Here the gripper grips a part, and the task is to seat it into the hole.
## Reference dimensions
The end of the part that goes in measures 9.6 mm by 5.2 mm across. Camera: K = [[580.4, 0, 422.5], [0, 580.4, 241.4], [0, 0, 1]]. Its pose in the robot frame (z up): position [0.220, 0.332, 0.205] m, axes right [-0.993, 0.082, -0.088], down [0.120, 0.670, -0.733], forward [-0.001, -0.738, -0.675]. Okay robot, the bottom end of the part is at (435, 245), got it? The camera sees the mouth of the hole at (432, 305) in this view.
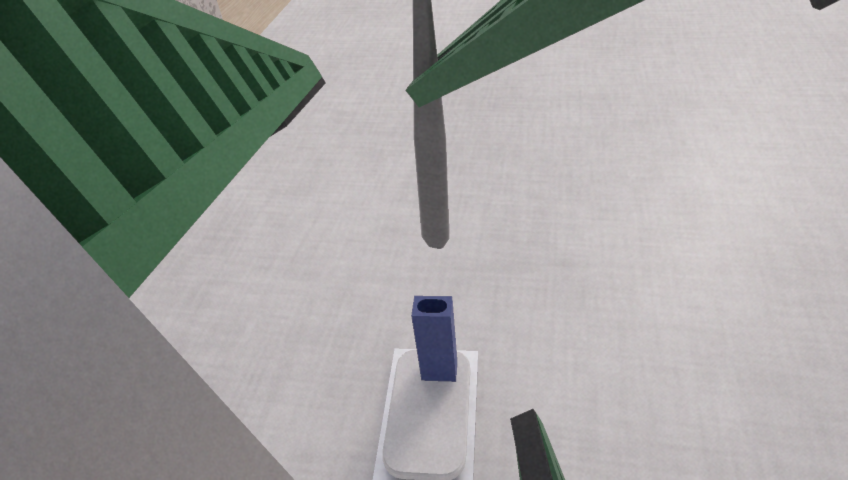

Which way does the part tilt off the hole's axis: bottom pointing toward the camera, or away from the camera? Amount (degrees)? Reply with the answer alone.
Toward, 1°

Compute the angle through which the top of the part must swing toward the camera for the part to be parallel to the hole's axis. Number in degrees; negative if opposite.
1

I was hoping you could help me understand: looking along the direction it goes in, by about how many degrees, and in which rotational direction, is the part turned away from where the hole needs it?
14° clockwise

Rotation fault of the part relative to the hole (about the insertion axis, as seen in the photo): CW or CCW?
CW

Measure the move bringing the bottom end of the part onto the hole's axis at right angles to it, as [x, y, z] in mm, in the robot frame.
[3.7, 5.7, 0.0]

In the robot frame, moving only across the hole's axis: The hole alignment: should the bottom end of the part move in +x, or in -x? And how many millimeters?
+x, 3.7 mm

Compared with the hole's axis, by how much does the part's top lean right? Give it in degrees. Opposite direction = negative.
2

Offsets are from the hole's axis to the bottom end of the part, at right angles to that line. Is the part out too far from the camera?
Yes

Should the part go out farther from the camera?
No

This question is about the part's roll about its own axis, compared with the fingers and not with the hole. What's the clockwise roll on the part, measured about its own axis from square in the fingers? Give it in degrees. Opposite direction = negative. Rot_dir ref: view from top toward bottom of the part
0

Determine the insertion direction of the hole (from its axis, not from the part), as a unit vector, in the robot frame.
[0.00, 0.00, -1.00]

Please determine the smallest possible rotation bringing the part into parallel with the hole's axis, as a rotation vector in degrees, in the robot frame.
[-1, 2, 0]

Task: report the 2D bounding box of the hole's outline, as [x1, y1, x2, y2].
[417, 299, 447, 312]

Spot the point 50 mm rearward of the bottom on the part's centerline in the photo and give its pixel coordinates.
(428, 111)

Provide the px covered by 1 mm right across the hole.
2.8

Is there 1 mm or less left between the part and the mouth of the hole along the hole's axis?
No

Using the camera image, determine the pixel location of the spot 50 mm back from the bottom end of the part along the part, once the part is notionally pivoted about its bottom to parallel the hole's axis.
(422, 113)

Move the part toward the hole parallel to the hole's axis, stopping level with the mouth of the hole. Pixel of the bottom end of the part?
(440, 292)
